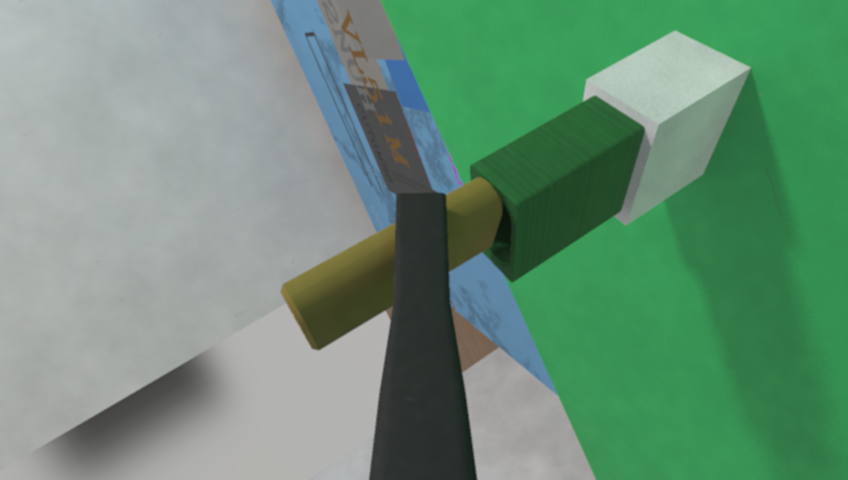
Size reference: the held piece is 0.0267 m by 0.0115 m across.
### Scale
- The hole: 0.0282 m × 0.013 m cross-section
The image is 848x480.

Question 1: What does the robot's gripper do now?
Twist the held piece 12° counterclockwise, as seen from its tail end. Shift the held piece 4 mm down in the image and 3 mm away from the camera. Then guide it straight in.
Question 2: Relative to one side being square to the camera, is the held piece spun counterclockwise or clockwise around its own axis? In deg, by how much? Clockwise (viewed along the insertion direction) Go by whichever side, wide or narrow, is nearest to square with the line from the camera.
Counterclockwise, 23°
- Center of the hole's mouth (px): x=492, y=227
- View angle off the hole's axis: 67°
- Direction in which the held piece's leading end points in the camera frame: [0.83, -0.47, 0.29]
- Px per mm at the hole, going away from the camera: 1.5
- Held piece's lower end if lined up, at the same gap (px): x=491, y=228
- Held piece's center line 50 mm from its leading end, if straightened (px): x=317, y=314
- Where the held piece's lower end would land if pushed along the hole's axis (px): x=488, y=211
